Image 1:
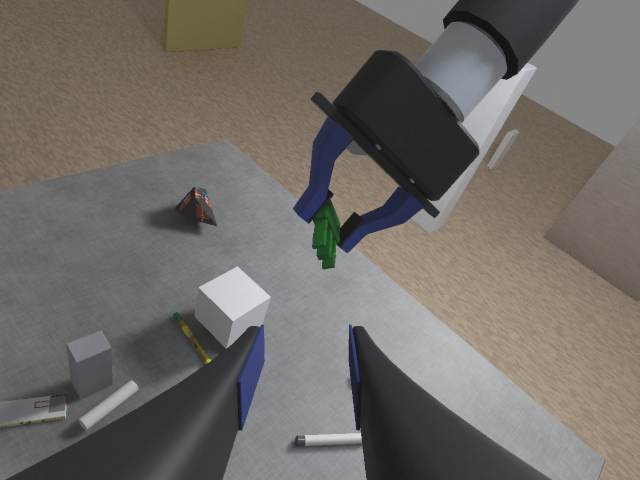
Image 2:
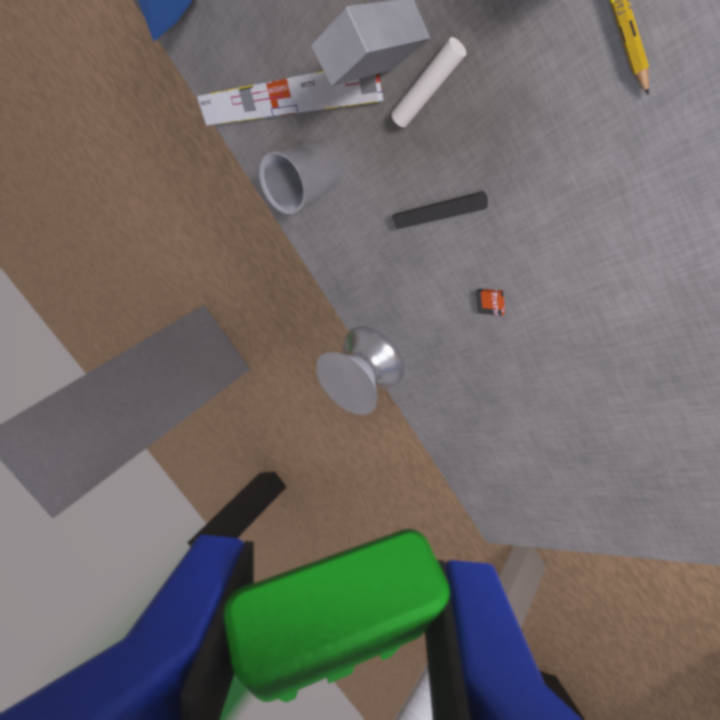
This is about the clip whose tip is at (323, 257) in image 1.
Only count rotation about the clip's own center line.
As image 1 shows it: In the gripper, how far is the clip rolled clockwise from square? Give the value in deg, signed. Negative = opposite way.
+25
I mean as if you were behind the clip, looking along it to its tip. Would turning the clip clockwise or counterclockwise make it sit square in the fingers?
Clockwise
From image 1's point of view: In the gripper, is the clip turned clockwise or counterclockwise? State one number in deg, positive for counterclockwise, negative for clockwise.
-25
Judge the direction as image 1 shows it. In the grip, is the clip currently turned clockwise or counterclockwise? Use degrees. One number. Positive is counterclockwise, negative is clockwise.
-25
